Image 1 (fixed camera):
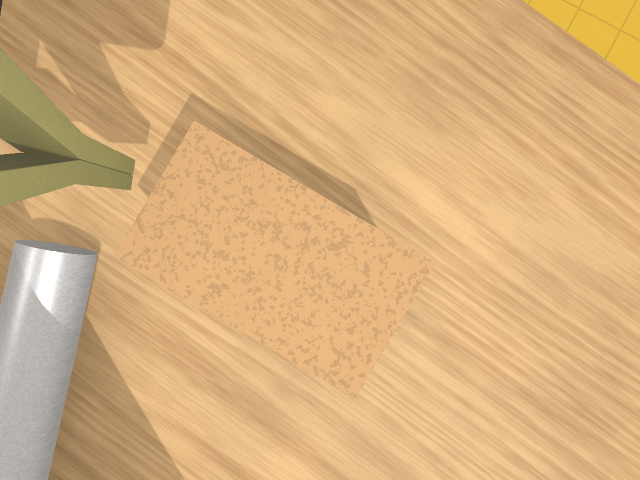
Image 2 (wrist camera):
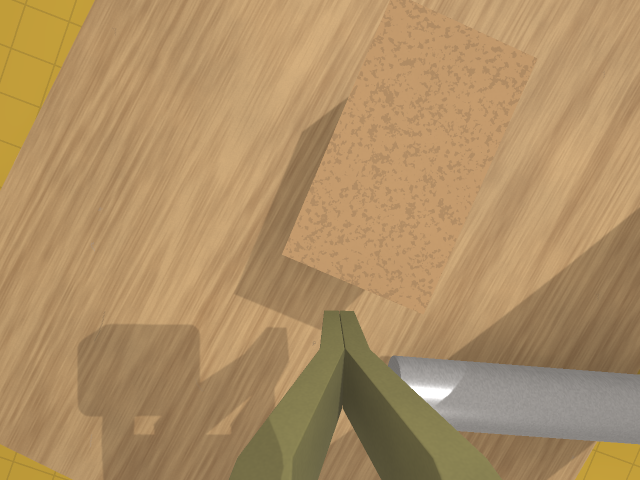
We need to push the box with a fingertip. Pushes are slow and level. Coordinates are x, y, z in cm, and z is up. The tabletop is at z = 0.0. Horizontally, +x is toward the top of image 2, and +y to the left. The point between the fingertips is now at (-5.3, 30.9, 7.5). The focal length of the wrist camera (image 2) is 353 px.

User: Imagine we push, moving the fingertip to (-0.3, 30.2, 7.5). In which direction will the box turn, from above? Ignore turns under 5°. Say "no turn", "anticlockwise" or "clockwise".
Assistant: clockwise

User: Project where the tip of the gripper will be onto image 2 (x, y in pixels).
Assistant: (358, 201)

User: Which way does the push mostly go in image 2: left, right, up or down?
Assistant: up

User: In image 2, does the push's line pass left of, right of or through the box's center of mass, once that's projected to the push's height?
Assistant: Left of it

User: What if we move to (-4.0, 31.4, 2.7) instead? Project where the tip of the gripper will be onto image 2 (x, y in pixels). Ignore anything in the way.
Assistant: (322, 279)

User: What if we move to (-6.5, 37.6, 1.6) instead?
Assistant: (205, 322)

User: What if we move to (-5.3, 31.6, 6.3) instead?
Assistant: (318, 327)

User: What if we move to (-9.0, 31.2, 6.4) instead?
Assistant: (329, 416)
